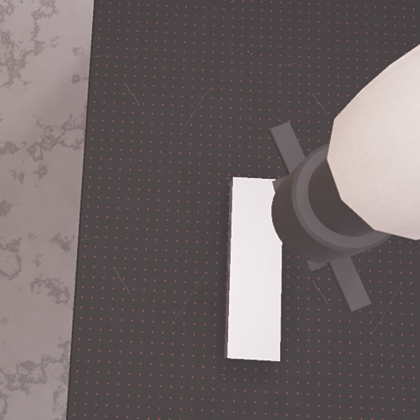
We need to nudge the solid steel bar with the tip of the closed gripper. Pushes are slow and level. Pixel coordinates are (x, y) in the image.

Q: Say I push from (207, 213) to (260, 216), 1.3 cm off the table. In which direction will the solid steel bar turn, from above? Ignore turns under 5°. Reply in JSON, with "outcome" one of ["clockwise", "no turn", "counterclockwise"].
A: {"outcome": "clockwise"}
